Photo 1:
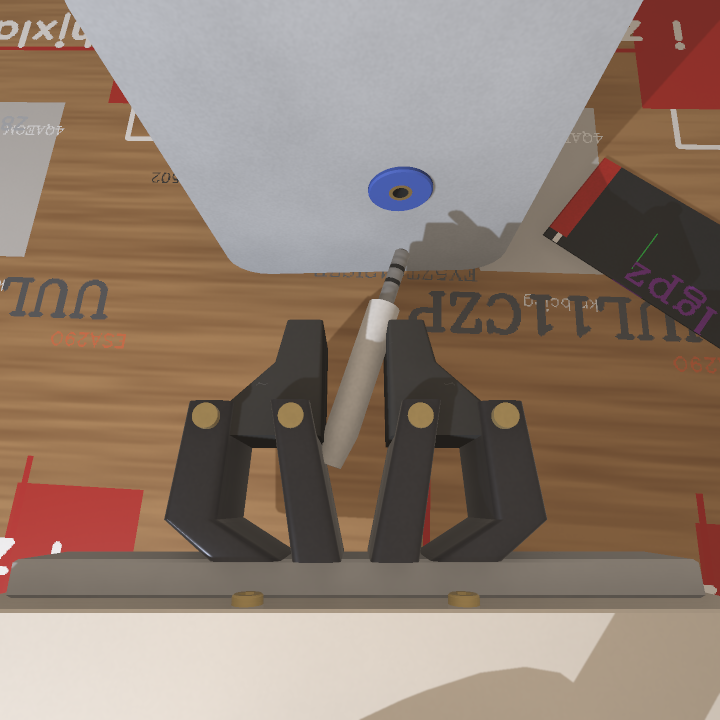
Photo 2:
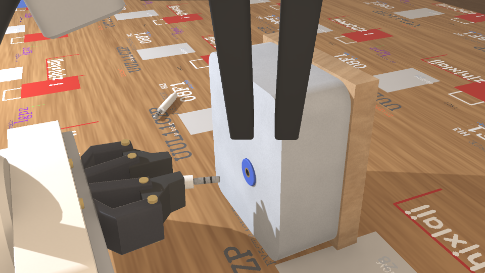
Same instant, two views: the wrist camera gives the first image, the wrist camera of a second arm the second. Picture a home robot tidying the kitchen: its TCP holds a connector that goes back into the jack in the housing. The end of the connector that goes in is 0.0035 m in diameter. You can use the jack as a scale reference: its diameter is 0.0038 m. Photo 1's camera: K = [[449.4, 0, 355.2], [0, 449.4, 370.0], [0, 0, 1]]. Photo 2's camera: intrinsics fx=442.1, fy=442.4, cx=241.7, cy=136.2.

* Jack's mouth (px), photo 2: (247, 172)
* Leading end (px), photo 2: (220, 179)
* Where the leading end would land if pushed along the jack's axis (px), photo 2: (247, 171)
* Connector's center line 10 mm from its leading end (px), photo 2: (201, 180)
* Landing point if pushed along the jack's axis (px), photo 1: (401, 190)
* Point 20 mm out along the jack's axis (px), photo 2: (213, 182)
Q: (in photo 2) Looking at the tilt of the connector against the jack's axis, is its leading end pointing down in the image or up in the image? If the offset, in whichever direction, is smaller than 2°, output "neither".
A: Down
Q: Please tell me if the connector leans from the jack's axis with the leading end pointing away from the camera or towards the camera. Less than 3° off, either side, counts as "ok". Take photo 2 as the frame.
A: Towards
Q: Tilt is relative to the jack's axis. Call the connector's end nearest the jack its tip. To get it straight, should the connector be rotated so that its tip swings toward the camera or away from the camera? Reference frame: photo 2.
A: Away from the camera
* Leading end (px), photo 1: (402, 251)
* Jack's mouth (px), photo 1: (400, 192)
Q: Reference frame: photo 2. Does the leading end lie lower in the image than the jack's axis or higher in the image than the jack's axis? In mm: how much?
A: 1 mm higher
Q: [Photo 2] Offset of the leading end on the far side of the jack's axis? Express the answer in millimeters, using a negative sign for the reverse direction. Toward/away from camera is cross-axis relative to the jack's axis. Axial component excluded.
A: -1
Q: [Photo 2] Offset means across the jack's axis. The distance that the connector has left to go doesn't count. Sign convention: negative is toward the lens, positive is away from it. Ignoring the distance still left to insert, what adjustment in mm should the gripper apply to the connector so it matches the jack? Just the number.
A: 1
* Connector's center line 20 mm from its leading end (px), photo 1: (375, 331)
